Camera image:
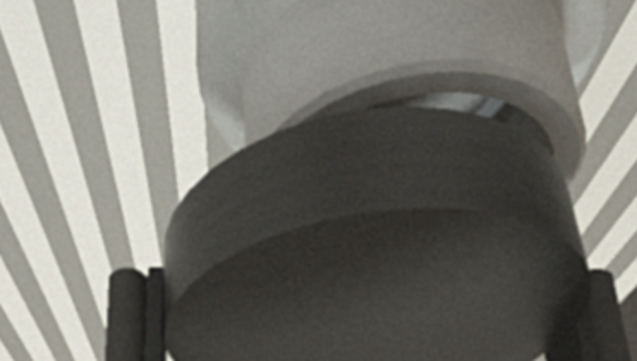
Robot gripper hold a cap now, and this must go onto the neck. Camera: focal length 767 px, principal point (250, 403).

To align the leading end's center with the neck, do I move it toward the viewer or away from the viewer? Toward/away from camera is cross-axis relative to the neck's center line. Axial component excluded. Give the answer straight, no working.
Away
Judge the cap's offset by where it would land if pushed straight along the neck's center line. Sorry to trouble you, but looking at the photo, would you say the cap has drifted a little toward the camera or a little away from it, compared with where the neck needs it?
toward
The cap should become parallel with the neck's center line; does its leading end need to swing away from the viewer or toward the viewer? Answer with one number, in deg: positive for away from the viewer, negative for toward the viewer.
-1
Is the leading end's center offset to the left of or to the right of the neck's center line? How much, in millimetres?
Left, 8.0 mm
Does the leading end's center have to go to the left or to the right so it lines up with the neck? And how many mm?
Right, 8.0 mm
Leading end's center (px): (360, 250)
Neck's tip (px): (411, 192)
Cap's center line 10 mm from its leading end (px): (368, 313)
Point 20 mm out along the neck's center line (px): (428, 314)
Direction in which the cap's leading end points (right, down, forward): [-0.05, -0.92, 0.38]
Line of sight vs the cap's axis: 57 deg
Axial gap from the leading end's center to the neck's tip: 10.5 mm
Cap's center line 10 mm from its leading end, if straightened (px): (367, 314)
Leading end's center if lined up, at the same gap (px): (419, 254)
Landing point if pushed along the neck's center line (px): (354, 188)
